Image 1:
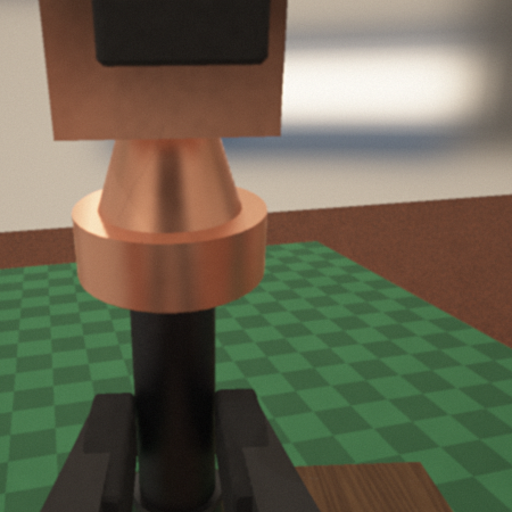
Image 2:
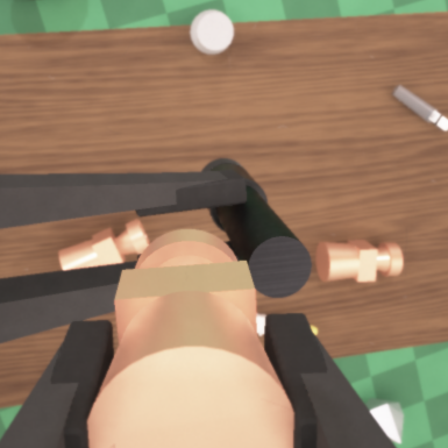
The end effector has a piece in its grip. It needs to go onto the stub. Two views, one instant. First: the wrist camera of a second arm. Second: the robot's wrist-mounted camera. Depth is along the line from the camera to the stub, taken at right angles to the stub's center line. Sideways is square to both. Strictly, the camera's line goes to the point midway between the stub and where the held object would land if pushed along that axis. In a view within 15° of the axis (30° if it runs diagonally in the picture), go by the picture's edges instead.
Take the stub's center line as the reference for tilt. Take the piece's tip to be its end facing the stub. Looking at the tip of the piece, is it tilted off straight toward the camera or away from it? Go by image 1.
Away

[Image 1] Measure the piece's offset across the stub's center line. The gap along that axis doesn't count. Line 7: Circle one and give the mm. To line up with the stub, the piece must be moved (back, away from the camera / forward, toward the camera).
Back, away from the camera, 21 mm

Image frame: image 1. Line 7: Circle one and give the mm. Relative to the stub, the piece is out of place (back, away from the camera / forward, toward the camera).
Forward, toward the camera, 21 mm
